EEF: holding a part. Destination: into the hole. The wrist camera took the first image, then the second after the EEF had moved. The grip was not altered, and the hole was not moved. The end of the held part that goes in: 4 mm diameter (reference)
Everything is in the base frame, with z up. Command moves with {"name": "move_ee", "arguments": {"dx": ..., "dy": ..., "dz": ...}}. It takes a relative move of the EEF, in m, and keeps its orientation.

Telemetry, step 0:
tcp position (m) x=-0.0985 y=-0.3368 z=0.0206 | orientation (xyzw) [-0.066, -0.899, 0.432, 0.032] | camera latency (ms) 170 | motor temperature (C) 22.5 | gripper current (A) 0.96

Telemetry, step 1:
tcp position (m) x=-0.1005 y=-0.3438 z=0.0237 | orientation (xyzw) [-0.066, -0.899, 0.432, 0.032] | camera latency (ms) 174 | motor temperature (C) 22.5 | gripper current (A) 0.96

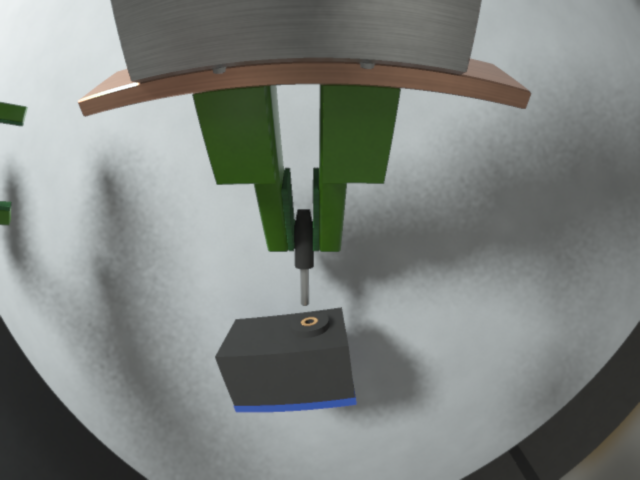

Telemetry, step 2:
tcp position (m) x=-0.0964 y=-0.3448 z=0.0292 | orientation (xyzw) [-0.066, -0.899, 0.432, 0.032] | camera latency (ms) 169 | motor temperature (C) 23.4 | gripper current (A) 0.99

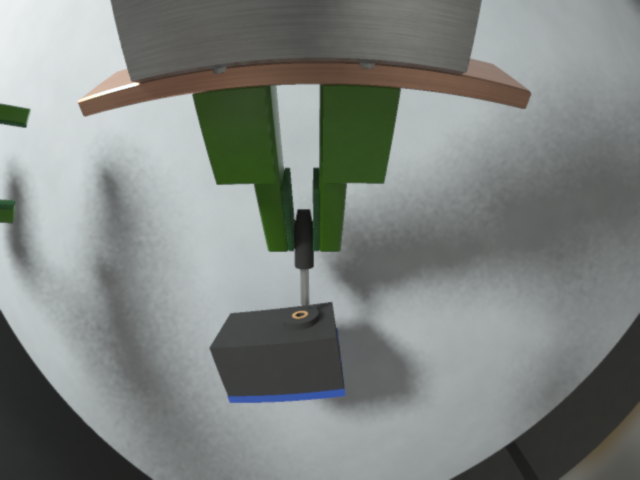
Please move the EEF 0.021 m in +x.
{"name": "move_ee", "arguments": {"dx": 0.0210, "dy": 0.0000, "dz": 0.0000}}
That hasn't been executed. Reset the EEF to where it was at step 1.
{"name": "move_ee", "arguments": {"dx": -0.0041, "dy": 0.0010, "dz": -0.0055}}
